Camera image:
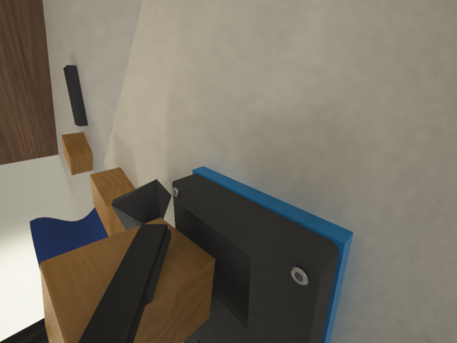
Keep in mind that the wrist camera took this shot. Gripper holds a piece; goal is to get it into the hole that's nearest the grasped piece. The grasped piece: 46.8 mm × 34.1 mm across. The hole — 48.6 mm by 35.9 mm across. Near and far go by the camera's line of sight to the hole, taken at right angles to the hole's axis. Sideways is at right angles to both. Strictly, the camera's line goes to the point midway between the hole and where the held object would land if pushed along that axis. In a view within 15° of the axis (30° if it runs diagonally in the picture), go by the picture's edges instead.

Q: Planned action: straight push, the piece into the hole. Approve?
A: Not yet. Swing the piece's rear end 8.4 degrees farther from the camera, pivoting on its leading end. Shift the piece 5.9 mm down in the image and 21.0 mm closer to the camera. Then push it straight in.
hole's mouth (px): (209, 259)
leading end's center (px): (183, 262)
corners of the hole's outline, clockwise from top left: (180, 207), (248, 258), (244, 324), (183, 259)
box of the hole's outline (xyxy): [180, 207, 248, 324]
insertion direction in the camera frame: [0.74, -0.20, 0.64]
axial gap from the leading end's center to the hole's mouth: 3.9 mm
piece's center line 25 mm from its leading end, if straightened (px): (140, 289)
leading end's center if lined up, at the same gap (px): (202, 263)
